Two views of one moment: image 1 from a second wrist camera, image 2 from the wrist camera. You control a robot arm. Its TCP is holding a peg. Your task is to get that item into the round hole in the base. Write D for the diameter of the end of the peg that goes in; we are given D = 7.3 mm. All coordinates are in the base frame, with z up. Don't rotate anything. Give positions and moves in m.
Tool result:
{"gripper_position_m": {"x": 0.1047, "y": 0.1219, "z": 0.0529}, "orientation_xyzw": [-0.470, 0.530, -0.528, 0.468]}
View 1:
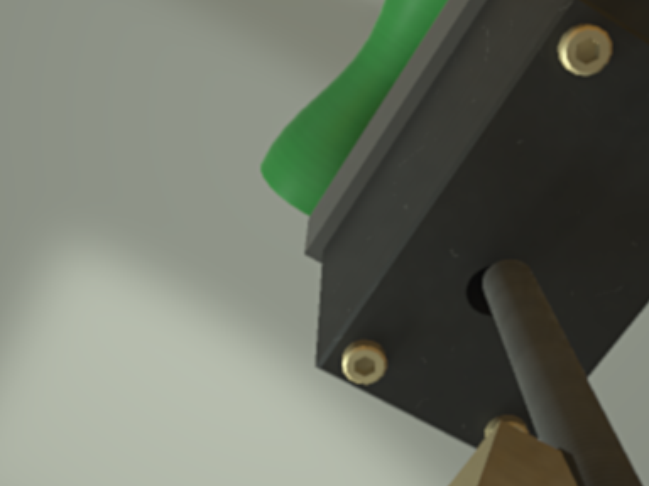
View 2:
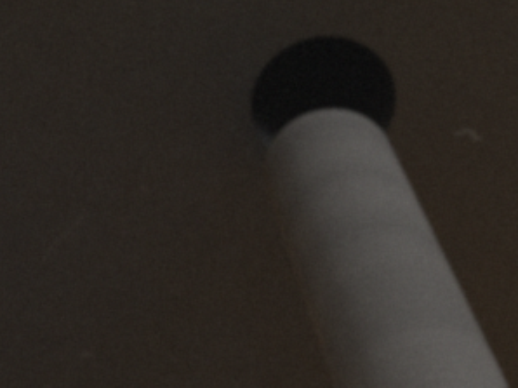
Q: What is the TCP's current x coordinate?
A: 0.1047

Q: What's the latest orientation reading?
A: [-0.470, 0.530, -0.528, 0.468]
